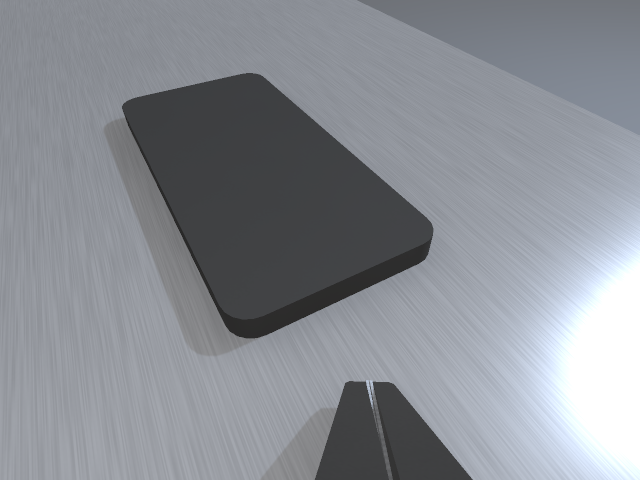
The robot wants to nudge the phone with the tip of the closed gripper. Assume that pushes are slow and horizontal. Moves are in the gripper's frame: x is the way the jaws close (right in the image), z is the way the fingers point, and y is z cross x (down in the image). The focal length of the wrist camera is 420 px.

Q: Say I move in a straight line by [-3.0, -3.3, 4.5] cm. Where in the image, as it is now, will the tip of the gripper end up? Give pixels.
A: [271, 232]

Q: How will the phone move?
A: It slides along with almost no turn.
